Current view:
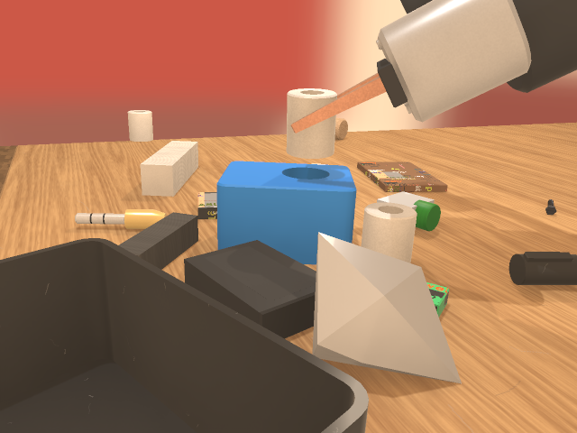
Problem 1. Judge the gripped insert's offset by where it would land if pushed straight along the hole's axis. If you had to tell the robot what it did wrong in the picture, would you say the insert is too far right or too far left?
I'd say it's too far right.
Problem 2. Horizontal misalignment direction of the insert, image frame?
right
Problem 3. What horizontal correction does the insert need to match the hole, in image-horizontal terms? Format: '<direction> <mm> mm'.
left 1.9 mm
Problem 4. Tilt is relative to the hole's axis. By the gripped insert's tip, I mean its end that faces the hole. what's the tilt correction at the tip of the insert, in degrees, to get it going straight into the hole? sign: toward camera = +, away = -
+5°
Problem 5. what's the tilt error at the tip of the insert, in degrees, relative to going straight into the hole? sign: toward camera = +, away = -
-5°
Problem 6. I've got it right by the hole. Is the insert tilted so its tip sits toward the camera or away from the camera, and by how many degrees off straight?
Tip away from the camera, 5°
